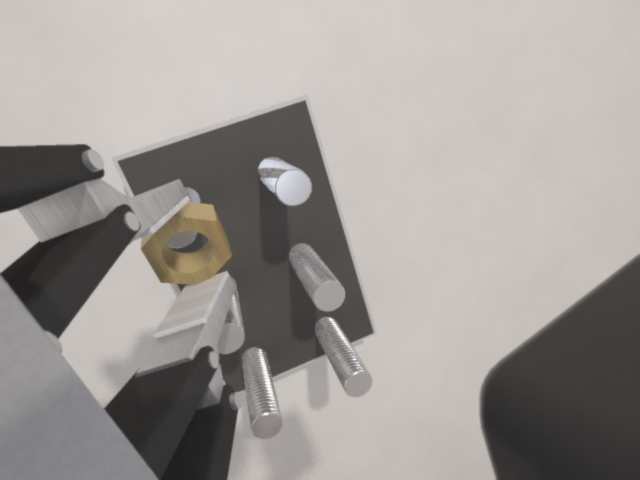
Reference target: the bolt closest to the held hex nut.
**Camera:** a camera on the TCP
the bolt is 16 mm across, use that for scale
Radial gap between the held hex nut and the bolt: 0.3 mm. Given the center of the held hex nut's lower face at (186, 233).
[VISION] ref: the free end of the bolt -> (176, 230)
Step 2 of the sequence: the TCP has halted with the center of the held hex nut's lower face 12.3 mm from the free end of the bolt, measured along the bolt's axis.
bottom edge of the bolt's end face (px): (178, 247)
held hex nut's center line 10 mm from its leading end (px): (187, 247)
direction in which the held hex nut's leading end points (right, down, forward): [-0.32, -0.48, 0.82]
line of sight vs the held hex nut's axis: 27.8°
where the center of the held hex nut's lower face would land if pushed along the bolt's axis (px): (188, 225)
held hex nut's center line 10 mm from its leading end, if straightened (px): (185, 241)

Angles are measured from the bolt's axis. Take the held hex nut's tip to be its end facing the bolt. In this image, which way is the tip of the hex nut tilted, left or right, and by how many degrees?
Left, 4.2 degrees

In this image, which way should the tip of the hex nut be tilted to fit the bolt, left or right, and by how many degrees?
Right, 4.2 degrees

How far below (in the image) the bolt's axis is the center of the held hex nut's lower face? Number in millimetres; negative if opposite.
-1.5

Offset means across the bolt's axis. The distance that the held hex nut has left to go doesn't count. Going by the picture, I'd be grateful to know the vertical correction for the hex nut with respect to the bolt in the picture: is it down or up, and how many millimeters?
Down, 1.5 mm

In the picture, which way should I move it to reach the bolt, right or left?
left

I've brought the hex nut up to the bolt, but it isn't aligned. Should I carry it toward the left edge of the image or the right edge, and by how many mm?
The left edge, 4.6 mm

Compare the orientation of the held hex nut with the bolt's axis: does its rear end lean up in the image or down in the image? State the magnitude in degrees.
down, 12.8°

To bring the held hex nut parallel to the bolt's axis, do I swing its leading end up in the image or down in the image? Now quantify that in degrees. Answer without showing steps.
down, 12.8°
